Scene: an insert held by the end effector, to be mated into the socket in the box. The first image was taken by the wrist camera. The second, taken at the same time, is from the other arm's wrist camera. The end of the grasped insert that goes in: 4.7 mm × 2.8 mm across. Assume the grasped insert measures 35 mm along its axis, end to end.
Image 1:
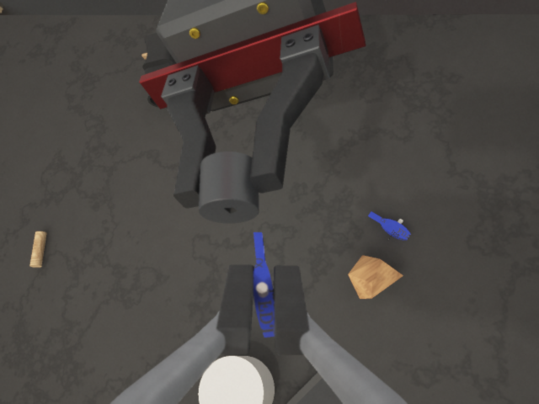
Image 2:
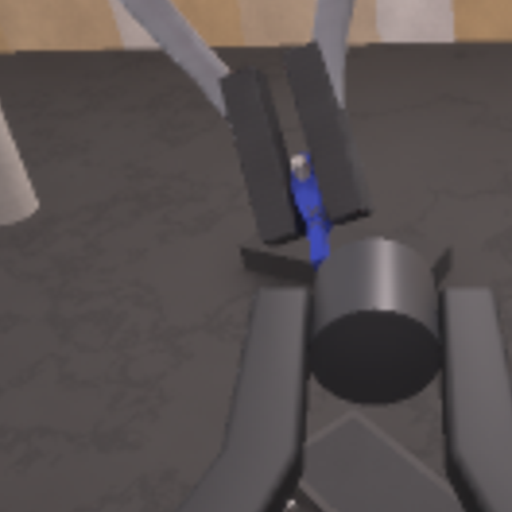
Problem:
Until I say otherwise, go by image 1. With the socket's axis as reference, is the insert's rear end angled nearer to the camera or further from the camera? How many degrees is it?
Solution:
8° nearer

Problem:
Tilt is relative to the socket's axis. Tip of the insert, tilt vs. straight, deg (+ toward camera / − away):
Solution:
-8°

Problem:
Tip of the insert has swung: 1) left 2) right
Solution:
1

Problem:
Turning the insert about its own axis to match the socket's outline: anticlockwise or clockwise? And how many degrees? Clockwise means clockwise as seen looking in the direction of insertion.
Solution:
Unclear from this view: probably between 13° clockwise and 23° anticlockwise. I'd look again from closer, or from another side.

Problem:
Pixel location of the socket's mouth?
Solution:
(231, 210)

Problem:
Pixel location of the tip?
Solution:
(258, 234)

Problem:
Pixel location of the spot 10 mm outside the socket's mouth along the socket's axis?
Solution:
(230, 236)

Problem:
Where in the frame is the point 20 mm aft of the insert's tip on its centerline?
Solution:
(263, 289)

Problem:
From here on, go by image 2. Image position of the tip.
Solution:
(321, 266)

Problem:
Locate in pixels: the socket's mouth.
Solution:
(365, 281)

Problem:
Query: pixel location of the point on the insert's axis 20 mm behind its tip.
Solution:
(313, 201)

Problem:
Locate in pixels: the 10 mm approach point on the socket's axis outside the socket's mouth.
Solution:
(366, 248)

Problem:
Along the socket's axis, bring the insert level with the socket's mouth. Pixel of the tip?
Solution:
(318, 298)

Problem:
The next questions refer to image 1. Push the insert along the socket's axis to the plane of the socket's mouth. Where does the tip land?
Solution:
(257, 209)
